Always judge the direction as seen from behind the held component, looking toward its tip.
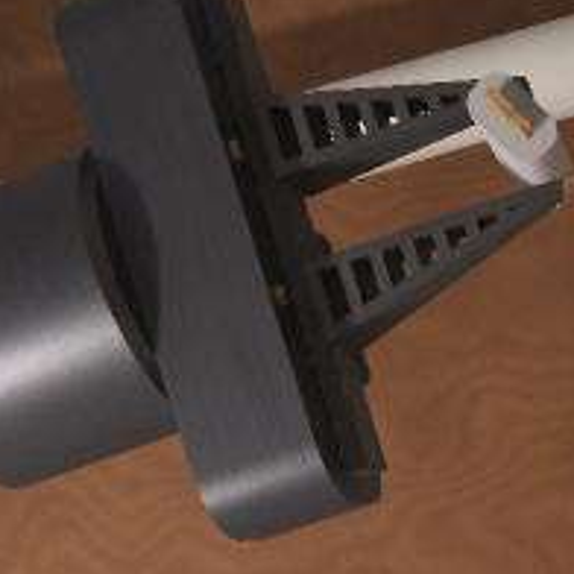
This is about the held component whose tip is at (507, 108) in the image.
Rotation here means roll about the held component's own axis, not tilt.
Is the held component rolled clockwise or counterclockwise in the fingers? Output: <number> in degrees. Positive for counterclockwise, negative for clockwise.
-29
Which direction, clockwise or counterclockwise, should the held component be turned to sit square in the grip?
counterclockwise
